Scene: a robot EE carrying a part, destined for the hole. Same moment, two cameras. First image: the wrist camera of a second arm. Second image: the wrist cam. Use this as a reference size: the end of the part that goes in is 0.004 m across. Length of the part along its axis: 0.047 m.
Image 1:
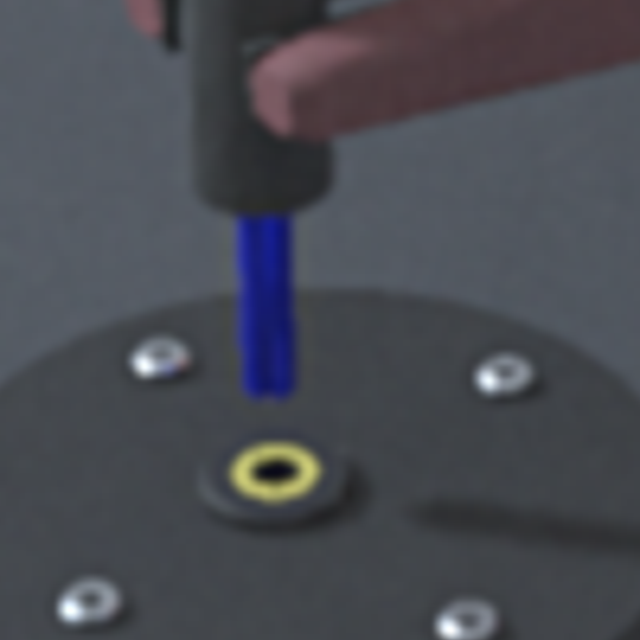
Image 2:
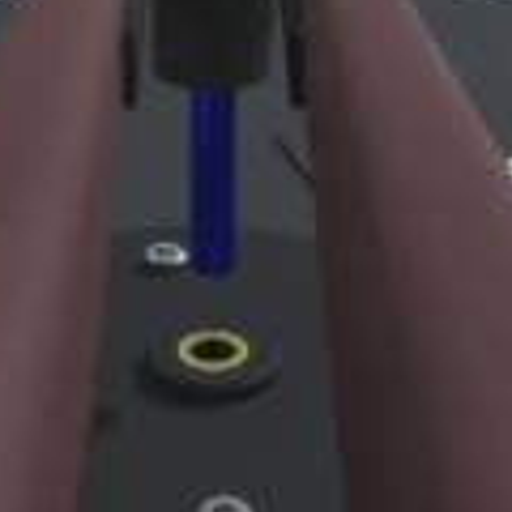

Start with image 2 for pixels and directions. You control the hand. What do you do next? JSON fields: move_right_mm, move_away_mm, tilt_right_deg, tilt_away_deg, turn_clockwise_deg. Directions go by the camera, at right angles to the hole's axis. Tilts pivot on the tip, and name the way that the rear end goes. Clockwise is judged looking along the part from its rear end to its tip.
{"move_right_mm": 0.0, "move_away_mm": -0.1, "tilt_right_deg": 0, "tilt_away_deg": 0, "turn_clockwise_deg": 0}

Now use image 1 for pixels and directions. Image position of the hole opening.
(275, 472)

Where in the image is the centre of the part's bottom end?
(270, 392)

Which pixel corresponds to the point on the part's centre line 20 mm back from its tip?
(262, 156)

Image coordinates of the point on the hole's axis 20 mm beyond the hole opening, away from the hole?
(266, 243)

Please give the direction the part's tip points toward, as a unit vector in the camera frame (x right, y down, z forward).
[-0.02, 0.84, 0.55]

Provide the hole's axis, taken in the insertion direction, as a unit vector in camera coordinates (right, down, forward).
[-0.02, 0.84, 0.55]

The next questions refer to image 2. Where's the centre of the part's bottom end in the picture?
(213, 271)

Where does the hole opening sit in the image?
(213, 350)

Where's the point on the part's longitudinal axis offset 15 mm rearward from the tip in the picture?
(213, 102)

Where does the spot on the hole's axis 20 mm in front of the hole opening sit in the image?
(213, 127)

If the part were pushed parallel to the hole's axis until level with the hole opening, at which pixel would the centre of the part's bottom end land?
(213, 350)

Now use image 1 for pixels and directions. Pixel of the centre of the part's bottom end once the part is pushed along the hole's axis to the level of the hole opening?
(273, 472)
